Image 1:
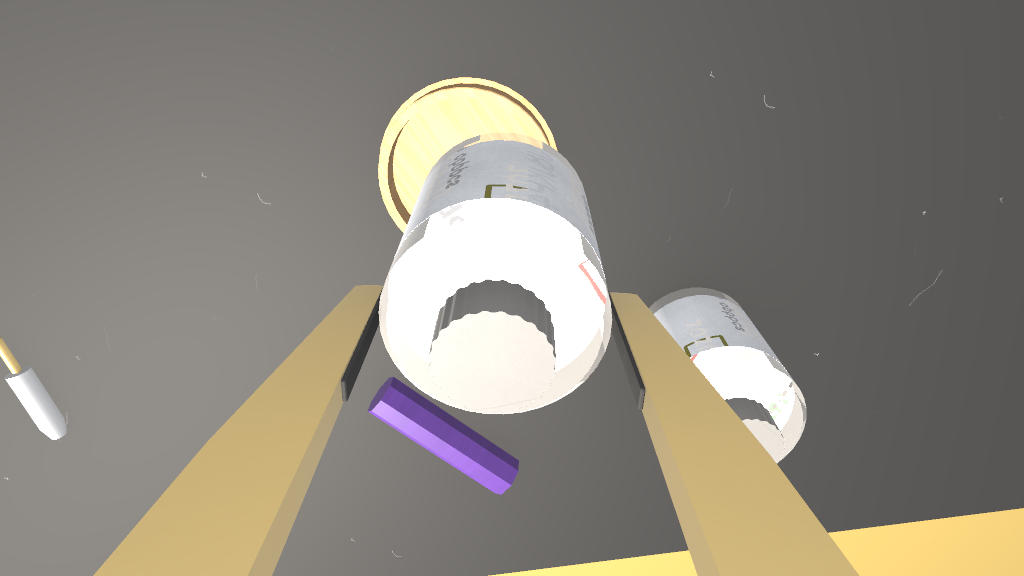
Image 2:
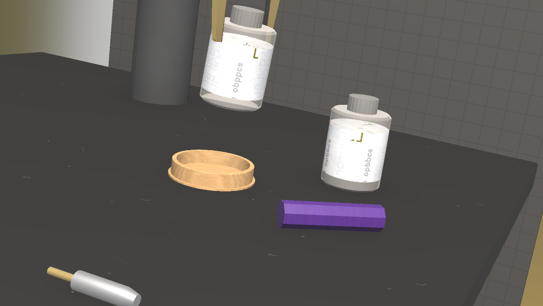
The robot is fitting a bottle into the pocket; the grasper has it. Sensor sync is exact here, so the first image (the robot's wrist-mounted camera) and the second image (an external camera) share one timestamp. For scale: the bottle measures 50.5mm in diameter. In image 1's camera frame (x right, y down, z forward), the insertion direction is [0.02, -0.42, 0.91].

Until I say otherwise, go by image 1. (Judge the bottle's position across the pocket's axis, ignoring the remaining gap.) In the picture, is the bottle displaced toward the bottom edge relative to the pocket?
No
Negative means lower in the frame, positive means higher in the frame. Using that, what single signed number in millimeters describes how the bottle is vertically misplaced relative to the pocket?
+2.3 mm
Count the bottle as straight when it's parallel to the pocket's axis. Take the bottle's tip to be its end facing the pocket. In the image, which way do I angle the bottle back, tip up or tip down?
Tip down
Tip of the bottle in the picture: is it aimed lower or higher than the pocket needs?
higher
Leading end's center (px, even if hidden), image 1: [503, 212]
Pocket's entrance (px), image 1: [466, 179]
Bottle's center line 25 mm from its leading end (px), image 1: [500, 249]
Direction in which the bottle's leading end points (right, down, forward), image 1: [0.02, -0.50, 0.86]
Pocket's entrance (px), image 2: [213, 161]
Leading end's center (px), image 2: [230, 102]
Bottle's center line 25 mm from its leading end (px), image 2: [236, 72]
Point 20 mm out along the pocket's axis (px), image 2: [216, 137]
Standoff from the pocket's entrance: 46.9 mm
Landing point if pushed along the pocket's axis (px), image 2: [223, 157]
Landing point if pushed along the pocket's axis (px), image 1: [507, 173]
